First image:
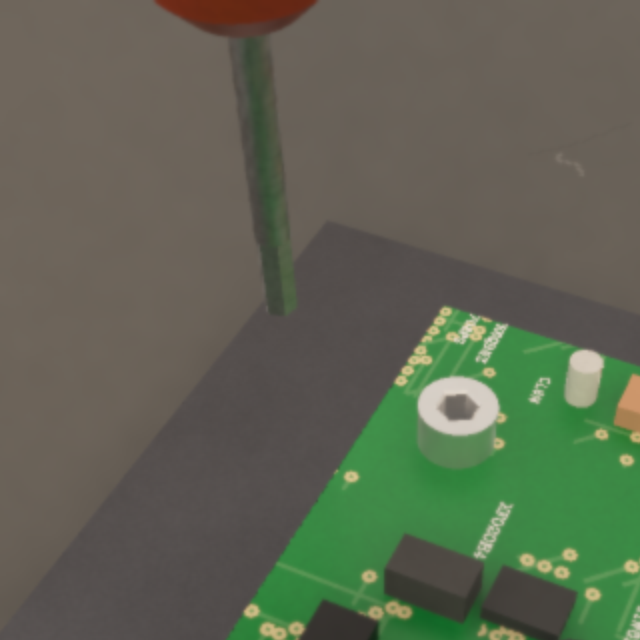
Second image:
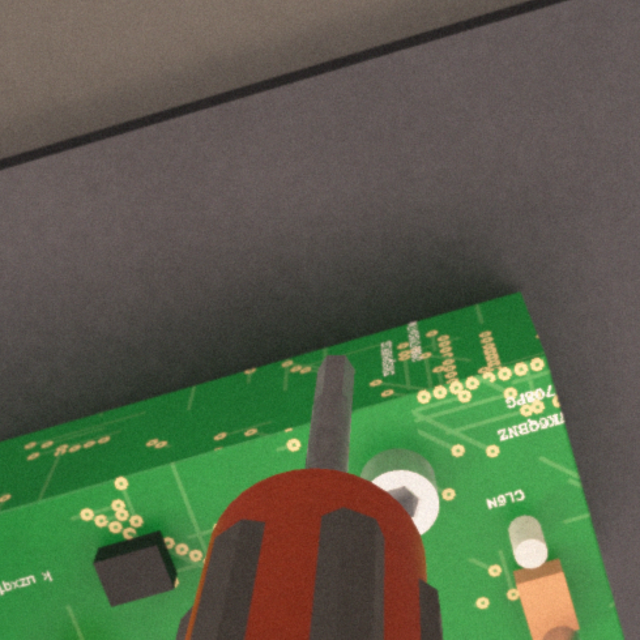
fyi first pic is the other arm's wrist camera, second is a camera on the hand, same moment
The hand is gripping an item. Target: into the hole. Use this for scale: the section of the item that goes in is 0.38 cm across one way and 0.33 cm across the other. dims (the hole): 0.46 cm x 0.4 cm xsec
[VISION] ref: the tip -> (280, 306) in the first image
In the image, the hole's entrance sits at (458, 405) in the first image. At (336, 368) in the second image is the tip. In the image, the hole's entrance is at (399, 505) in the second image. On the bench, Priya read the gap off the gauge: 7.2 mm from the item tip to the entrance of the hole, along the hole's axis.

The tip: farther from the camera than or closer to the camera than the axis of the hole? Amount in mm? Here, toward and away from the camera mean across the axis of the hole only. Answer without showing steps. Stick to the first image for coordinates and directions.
8.3 mm farther
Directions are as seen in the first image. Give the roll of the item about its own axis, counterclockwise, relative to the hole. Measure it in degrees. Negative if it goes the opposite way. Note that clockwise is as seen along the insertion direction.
-16
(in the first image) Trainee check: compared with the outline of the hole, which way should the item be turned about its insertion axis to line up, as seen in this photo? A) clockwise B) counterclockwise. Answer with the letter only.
B
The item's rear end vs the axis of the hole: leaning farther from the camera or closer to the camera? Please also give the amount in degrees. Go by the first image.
2 deg closer
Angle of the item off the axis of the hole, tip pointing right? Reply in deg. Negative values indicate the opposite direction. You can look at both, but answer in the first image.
1
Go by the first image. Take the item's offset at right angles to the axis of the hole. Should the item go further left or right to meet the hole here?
right
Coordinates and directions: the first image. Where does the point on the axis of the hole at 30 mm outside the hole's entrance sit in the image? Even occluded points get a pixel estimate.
(475, 176)
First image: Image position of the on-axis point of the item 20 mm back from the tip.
(262, 154)
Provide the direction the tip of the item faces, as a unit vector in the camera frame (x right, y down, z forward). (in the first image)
[0.01, 0.59, 0.81]
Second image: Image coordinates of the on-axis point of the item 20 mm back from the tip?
(327, 456)
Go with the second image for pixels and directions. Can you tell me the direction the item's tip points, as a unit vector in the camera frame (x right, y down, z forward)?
[0.00, -0.31, 0.95]
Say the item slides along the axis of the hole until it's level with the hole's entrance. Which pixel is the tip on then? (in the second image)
(336, 343)
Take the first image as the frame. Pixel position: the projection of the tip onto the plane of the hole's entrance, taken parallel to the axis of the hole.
(284, 354)
